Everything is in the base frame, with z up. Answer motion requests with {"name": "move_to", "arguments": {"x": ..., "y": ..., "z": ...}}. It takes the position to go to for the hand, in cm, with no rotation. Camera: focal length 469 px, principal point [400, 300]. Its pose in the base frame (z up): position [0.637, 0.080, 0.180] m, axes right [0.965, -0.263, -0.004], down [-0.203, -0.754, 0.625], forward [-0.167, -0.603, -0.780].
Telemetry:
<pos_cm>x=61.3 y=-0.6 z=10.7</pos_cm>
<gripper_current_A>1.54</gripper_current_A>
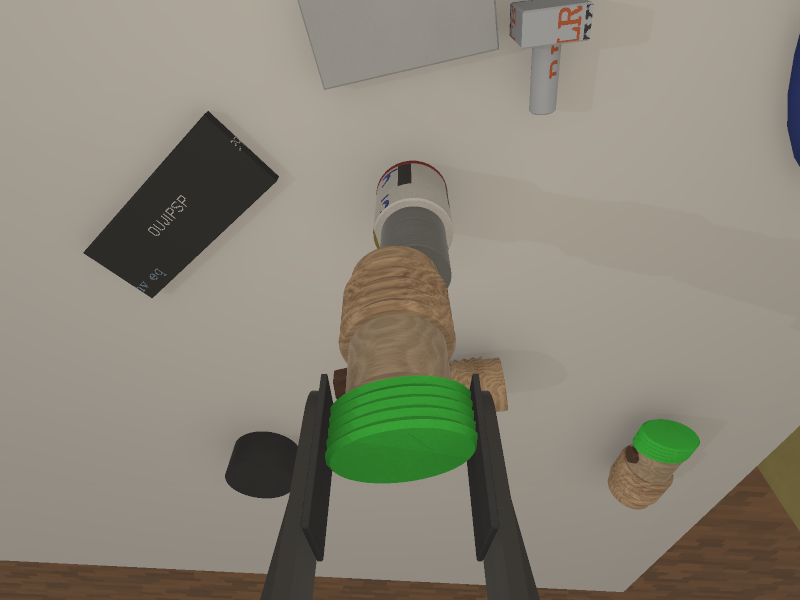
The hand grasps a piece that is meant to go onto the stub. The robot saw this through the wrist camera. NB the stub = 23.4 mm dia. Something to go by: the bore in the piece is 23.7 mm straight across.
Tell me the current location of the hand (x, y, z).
x=61.3 y=-0.6 z=10.7
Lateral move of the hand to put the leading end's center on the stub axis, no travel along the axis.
{"name": "move_to", "arguments": {"x": 61.9, "y": -0.8, "z": 10.7}}
